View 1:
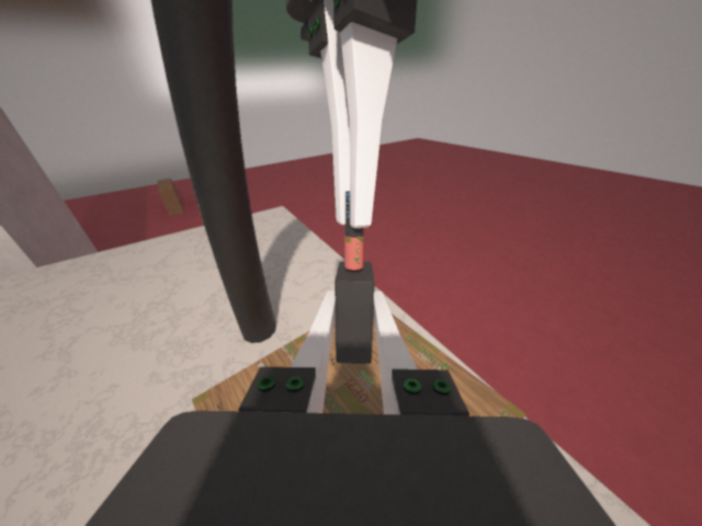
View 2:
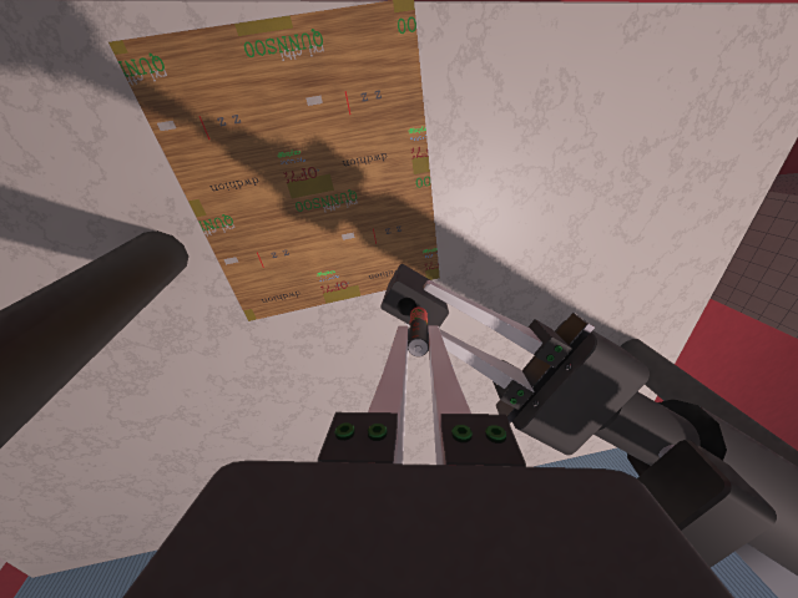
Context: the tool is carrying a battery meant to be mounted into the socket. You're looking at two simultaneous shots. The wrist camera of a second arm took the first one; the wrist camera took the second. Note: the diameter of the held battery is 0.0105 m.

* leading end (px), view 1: [354, 267]
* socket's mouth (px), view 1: [353, 267]
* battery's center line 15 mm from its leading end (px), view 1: [354, 242]
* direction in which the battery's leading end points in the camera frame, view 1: [0.00, 0.96, 0.28]
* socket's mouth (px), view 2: [407, 306]
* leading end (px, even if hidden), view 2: [418, 314]
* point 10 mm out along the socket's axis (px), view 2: [406, 312]
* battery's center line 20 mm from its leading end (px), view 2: [418, 327]
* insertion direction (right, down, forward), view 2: [0.06, -0.32, 0.95]
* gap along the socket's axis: 2.8 mm
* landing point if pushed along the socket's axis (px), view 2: [418, 313]
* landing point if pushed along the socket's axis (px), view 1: [354, 271]
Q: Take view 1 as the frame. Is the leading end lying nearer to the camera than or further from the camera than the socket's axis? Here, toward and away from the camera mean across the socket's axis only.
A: nearer
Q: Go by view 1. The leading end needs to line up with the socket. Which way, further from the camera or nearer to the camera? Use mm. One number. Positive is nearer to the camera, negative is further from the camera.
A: -8.6
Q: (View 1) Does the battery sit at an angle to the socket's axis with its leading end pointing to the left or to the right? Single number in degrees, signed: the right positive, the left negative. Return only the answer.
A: 0.3
